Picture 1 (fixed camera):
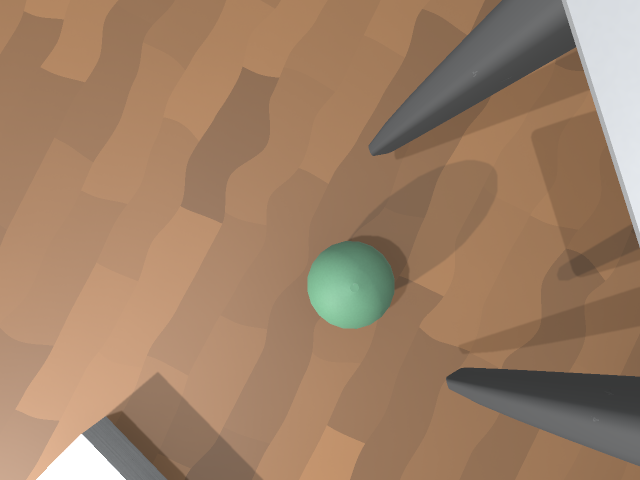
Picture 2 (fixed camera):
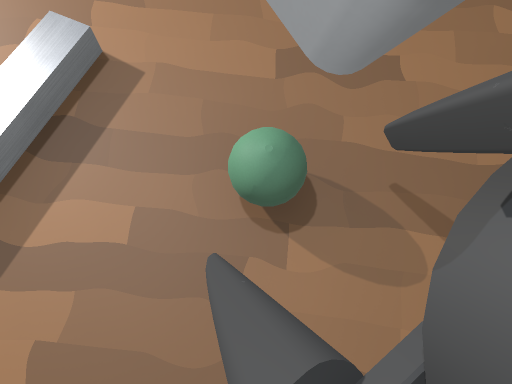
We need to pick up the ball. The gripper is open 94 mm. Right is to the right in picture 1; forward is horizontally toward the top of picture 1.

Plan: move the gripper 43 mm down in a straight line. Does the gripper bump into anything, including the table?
Yes.
